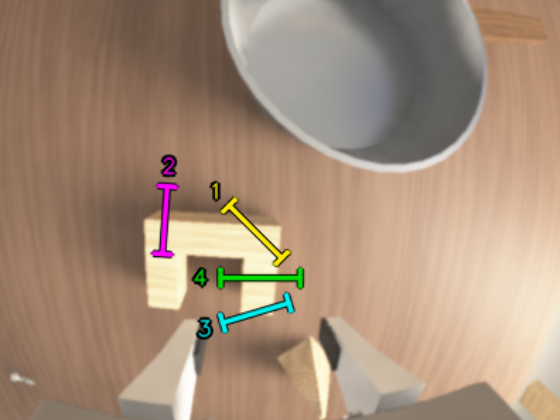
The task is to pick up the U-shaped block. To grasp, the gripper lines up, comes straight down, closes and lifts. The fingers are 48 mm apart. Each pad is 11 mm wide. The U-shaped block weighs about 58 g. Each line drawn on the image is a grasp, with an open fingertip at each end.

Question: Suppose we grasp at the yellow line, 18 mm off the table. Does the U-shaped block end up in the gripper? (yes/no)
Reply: no
